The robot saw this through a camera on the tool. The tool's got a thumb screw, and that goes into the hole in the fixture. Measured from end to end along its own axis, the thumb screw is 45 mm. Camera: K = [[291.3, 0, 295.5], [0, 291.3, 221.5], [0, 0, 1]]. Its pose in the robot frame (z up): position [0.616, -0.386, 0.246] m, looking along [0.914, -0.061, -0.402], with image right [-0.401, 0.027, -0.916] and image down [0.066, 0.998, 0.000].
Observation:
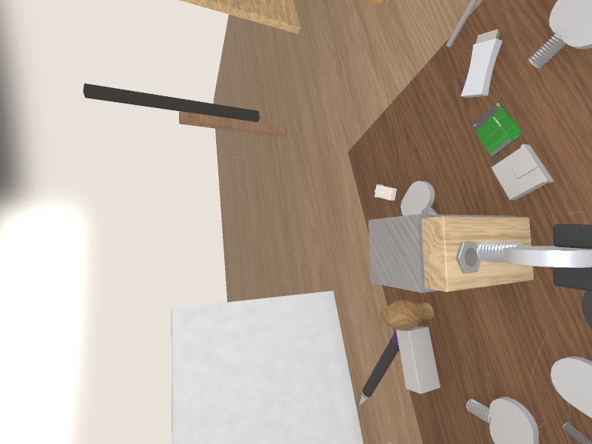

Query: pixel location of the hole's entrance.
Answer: [471, 257]

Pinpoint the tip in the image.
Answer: [483, 251]

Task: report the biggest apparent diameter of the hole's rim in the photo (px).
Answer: 19

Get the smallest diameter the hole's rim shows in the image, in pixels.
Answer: 13

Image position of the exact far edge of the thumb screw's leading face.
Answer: [489, 251]

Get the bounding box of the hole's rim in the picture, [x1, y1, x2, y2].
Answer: [464, 247, 477, 266]

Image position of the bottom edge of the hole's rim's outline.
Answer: [471, 266]

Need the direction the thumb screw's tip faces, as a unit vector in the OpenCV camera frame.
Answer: [-0.36, 0.04, 0.93]

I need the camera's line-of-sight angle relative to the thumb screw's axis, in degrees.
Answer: 54

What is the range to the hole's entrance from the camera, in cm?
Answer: 18.8 cm

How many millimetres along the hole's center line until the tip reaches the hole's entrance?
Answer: 12 mm

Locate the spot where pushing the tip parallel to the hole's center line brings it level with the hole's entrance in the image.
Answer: [462, 250]

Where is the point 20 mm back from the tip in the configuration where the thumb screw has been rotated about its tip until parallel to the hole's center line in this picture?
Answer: [527, 252]

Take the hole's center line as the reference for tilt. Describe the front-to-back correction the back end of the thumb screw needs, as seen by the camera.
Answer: Leaning away from the camera

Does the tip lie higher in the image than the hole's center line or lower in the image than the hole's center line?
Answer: Higher

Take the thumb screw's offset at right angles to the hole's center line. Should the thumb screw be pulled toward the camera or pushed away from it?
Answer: pushed

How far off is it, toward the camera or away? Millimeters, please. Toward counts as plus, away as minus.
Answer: +7 mm

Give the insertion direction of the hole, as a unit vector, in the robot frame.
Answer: [1.00, 0.00, 0.00]

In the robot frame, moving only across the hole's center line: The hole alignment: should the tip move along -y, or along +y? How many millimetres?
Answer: 4 mm +y

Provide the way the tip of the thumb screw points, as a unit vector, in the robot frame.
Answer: [1.00, -0.02, -0.04]

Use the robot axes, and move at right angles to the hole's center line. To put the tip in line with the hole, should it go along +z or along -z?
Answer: -z

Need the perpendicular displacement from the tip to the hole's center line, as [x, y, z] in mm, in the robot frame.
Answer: [0.0, 3.7, -7.0]

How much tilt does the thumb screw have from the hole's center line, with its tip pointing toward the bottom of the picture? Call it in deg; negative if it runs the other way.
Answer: -1

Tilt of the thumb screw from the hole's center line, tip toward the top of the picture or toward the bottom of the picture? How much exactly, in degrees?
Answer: 1 deg up
